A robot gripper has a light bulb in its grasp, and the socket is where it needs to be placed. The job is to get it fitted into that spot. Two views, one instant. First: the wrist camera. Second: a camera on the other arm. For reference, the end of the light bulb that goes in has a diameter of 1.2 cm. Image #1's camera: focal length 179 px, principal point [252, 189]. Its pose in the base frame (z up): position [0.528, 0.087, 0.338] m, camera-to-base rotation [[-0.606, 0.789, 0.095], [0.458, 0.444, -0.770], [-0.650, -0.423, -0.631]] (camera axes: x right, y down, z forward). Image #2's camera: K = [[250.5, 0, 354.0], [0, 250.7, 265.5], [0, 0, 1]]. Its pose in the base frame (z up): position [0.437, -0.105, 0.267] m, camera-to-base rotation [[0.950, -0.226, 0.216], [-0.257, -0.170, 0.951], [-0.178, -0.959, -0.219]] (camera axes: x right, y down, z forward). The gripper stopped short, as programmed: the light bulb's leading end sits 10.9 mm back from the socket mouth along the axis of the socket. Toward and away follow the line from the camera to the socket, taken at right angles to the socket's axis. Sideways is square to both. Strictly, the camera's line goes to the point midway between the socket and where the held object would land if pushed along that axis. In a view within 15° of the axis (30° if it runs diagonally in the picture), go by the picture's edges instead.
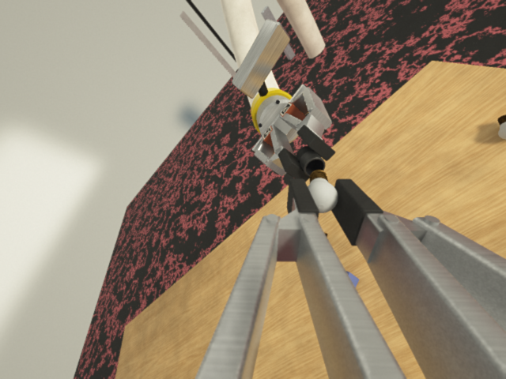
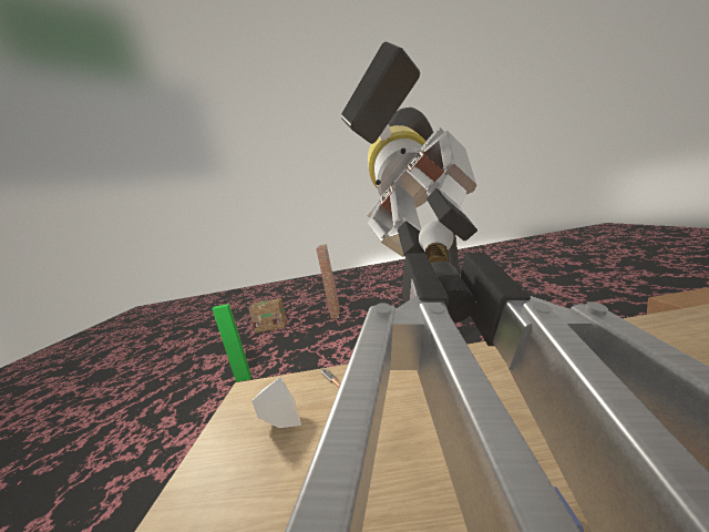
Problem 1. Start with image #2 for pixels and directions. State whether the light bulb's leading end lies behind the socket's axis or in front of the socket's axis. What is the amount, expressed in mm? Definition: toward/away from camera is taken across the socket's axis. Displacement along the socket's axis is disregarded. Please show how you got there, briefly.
Image #2: leading end at [437, 265], socket at [438, 275]
Image #1: leading end at [318, 176], socket at [314, 167]
Let g be the gap along the axis, d the offset away from image #2's camera, and s the offset to the right in image #2
s ≈ 1.5 mm
In image #2 it looks 5.1 mm out along the axis: 0.56 g - 0.83 d + 0.01 s = 5.1
In image #1 it looks 6.8 mm out along the axis: 0.57 g + 0.79 d - 0.23 s = 6.8
Solving: g = 10.9 mm, d = 1.2 mm
Answer: 1.2 mm behind

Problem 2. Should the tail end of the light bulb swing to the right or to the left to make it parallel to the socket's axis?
Left

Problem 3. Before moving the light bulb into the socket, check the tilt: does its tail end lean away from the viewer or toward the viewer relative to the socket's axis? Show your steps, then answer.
Leading end at [437, 265]
30 mm back along its center line: [435, 232]
If it were straight, that would be at [425, 242]
The difference has a component of 5.1 px toward the viewer
At about 1.48 px/mm, that's 5.1 / 1.48 = 3.4 mm
Its tail end leans asin(3.4 / 30) = 7° that way, so its leading end points away from the viewer
Answer: Toward
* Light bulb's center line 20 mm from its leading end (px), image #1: [319, 192]
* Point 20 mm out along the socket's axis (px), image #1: [324, 181]
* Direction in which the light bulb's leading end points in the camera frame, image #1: [0.24, -0.55, 0.80]
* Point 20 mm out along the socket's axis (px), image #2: [429, 257]
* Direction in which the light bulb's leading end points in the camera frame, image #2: [-0.21, 0.66, -0.73]
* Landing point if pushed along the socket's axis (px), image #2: [442, 276]
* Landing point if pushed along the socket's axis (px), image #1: [313, 169]
